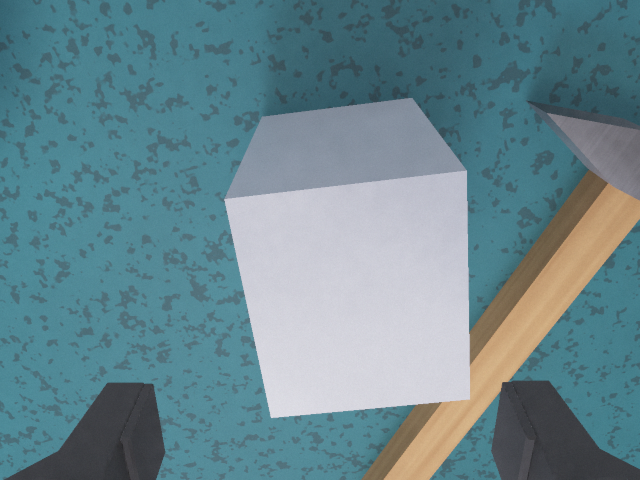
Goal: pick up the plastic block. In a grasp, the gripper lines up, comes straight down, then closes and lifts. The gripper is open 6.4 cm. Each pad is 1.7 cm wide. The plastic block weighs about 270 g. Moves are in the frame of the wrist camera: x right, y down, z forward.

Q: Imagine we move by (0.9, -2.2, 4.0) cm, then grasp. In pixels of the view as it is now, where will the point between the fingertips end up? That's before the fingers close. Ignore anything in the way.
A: (360, 285)

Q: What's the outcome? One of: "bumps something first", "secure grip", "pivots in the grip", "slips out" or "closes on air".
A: secure grip

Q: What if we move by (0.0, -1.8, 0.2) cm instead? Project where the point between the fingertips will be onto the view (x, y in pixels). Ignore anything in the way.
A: (327, 323)

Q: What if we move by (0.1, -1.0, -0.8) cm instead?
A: (332, 373)
